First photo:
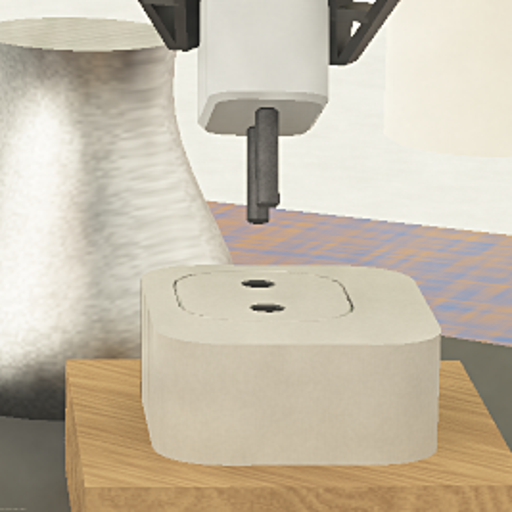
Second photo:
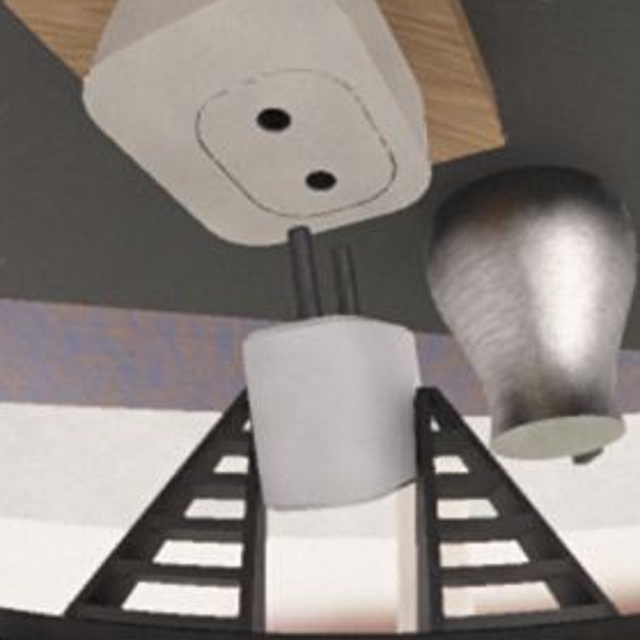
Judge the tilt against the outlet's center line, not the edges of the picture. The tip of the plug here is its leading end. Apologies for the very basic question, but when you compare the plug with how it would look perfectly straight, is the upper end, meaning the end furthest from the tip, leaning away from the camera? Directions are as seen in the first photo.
Yes

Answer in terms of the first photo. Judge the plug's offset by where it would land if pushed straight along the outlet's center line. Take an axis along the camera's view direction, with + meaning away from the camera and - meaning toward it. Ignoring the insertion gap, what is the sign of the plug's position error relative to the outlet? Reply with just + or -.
+
